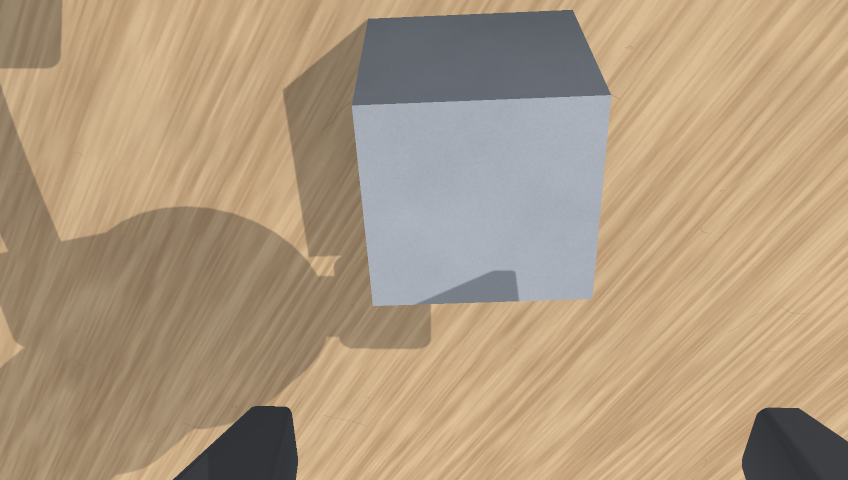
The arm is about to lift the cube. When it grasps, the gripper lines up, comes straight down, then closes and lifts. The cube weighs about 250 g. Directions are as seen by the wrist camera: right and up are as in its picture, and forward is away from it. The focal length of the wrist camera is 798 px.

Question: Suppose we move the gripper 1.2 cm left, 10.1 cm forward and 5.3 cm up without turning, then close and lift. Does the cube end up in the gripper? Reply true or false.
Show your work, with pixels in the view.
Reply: Open fingertips: [309, 176] and [572, 176]
Their height above the table: 4.1 cm
Way in: a finger hits the cube at [597, 237].
Answer: false
